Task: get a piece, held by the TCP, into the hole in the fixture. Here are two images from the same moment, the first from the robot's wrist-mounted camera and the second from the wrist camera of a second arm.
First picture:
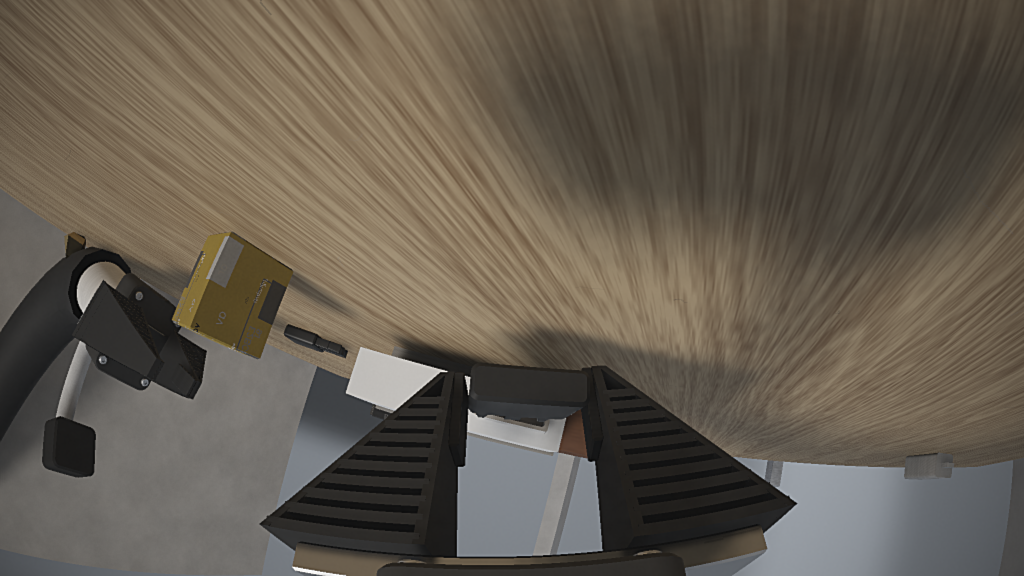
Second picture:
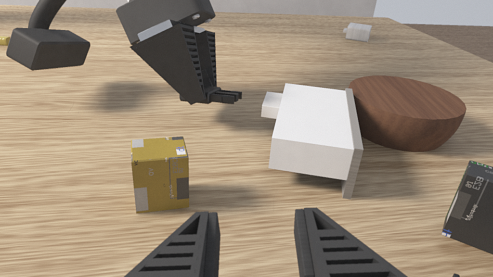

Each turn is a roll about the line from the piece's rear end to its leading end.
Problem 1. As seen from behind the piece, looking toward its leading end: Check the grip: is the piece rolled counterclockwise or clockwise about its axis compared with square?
Clockwise
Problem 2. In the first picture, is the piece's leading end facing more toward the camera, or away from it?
Away
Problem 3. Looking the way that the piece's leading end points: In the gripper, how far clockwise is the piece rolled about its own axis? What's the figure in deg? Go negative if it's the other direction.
5
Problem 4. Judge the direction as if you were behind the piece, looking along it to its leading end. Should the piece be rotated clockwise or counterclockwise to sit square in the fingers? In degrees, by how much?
5° counterclockwise
